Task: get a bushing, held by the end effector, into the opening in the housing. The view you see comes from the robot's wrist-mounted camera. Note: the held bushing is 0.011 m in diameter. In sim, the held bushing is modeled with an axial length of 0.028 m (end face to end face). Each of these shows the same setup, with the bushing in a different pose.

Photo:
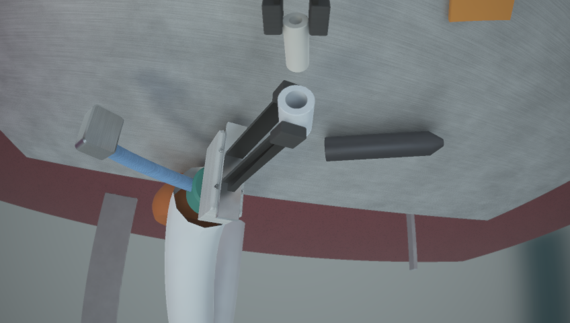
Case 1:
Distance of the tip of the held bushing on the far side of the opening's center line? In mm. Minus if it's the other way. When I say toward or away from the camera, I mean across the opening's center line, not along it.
4.7
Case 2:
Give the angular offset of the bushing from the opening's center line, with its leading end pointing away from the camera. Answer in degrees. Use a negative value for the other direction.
0
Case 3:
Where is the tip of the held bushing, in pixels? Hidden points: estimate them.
(297, 63)
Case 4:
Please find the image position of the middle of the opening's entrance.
(296, 99)

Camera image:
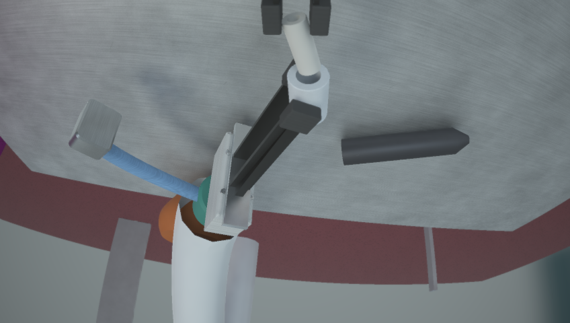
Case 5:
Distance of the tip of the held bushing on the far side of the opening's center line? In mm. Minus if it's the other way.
2.2
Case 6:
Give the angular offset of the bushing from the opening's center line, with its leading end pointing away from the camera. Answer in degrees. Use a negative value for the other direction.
-5
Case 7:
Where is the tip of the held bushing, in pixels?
(309, 67)
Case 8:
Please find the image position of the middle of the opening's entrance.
(308, 74)

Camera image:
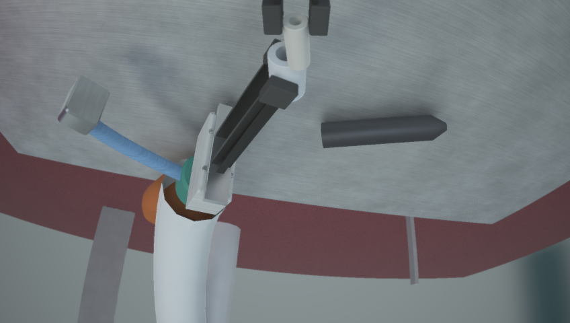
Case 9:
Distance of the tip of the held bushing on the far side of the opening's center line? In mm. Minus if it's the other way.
-7.3
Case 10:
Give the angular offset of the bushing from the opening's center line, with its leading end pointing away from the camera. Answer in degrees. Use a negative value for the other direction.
7
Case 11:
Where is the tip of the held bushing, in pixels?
(298, 61)
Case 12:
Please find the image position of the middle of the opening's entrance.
(287, 53)

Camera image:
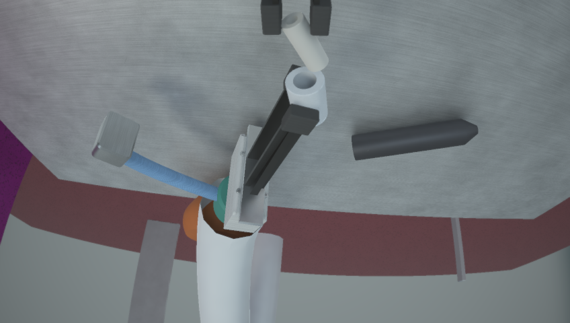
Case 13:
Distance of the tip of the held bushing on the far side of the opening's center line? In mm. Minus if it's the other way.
-0.5
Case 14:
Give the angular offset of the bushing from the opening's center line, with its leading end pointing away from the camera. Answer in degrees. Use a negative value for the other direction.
-2
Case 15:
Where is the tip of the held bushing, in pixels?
(317, 63)
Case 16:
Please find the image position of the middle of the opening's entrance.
(304, 80)

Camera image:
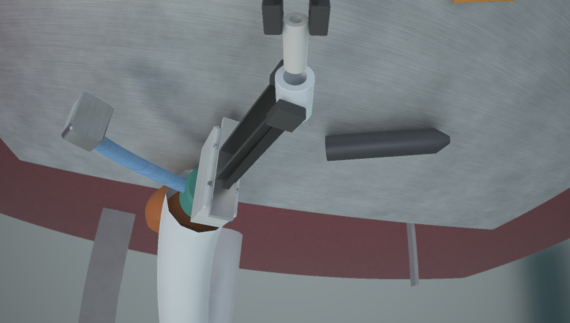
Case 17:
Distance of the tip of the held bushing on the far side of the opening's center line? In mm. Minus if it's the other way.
0.0
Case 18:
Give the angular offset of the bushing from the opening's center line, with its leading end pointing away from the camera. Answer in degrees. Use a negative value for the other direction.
0
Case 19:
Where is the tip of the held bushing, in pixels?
(295, 65)
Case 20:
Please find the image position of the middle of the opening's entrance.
(295, 76)

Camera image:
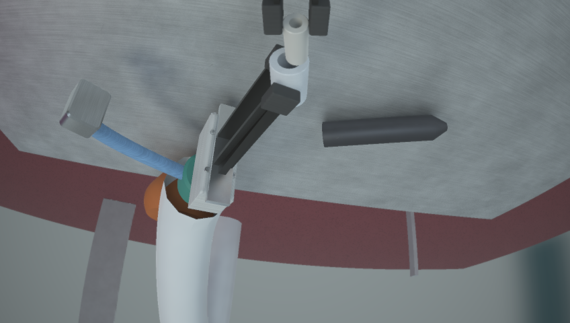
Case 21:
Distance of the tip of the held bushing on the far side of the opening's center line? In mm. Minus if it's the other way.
-0.3
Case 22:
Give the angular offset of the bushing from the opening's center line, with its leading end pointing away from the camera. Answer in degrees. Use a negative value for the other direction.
15
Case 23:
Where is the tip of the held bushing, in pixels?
(296, 55)
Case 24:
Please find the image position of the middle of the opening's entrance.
(289, 60)
